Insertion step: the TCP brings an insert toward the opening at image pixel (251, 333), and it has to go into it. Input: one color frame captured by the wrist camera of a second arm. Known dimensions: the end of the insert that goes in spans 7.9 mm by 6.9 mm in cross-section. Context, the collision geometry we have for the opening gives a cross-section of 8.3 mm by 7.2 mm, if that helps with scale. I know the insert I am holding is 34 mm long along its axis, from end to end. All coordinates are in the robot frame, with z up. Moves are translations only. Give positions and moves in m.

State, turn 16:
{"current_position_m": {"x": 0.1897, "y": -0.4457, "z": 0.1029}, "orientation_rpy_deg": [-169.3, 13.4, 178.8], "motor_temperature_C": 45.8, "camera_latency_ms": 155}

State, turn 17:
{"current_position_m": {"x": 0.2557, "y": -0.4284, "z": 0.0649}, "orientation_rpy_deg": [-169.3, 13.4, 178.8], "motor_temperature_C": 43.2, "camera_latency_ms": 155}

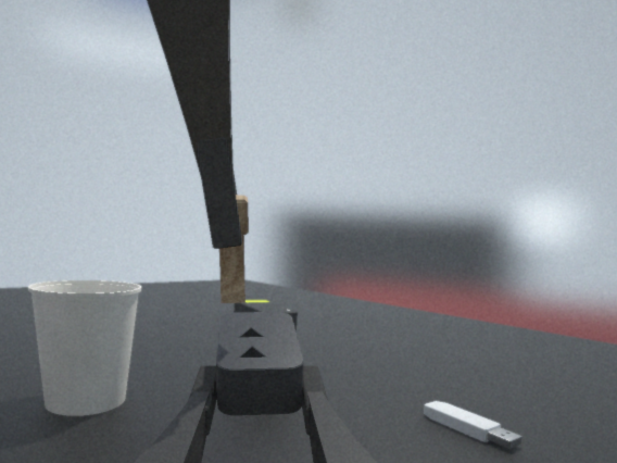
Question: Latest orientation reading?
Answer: [-169.3, 13.4, 178.8]
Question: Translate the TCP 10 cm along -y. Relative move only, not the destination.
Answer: {"x": 0.0000, "y": -0.1000, "z": 0.0000}
